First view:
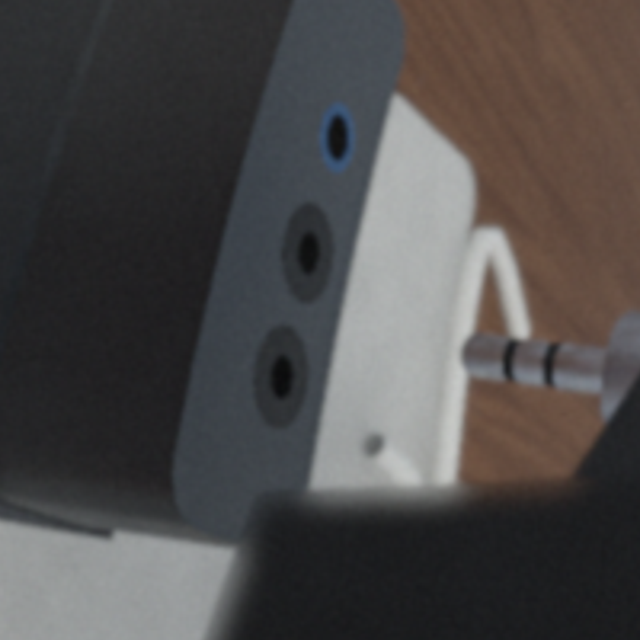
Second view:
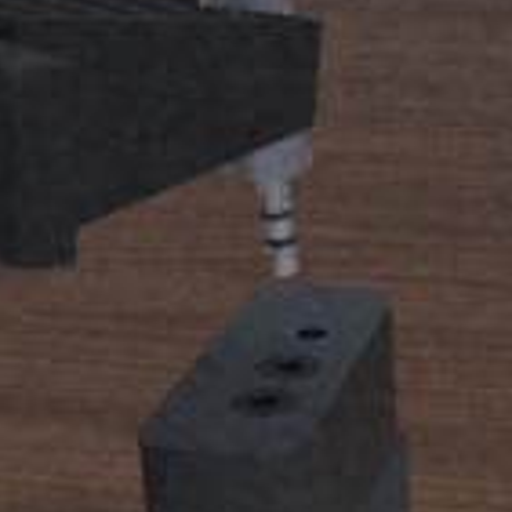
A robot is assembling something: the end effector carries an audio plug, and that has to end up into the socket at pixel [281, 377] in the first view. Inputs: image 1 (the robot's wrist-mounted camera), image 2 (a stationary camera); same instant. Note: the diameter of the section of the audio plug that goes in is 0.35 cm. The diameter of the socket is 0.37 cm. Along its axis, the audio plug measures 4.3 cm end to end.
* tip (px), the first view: (466, 353)
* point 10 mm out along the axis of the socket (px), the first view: (385, 384)
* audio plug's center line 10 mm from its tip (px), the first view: (578, 368)
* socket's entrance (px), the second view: (264, 402)
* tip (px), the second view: (285, 273)
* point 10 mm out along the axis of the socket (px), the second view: (259, 326)
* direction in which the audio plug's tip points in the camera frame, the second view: [0.08, 0.88, 0.46]
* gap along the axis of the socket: 15.5 mm
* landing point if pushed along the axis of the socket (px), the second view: (292, 391)
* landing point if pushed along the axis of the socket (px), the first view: (304, 344)
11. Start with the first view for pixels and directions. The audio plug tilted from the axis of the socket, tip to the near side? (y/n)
no
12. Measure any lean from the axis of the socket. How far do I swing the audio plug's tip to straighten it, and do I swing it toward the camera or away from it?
5°, toward the camera
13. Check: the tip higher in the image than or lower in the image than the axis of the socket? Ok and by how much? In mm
2.9 mm higher
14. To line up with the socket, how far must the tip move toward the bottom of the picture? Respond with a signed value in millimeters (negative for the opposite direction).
2.9
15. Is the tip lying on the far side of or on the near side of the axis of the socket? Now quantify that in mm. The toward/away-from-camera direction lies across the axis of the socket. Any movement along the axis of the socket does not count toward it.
3.4 mm to the far side
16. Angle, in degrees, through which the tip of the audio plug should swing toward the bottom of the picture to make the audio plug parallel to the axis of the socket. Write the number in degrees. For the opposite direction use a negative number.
4
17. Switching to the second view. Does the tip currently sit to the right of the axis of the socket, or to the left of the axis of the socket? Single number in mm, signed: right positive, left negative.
3.5
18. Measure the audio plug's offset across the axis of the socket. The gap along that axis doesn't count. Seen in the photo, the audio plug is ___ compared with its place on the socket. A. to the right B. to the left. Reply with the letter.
A
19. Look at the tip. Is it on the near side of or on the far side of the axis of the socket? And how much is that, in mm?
2.8 mm to the far side
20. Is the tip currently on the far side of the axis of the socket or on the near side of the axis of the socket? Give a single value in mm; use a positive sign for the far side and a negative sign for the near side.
2.8
